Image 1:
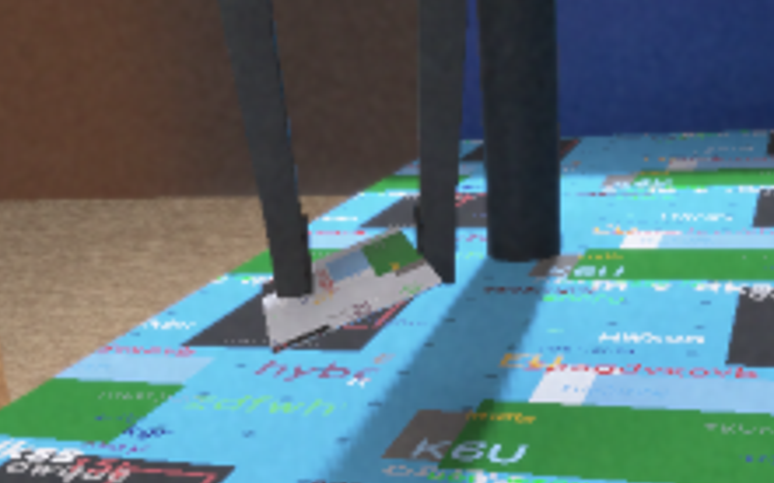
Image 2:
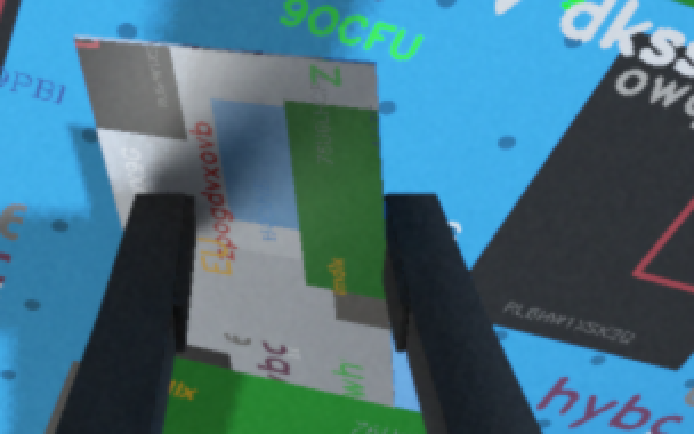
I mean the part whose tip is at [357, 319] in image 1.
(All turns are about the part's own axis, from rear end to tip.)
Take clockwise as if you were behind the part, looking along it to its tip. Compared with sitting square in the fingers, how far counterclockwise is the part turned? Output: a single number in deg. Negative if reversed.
-17
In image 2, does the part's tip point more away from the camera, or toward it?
away
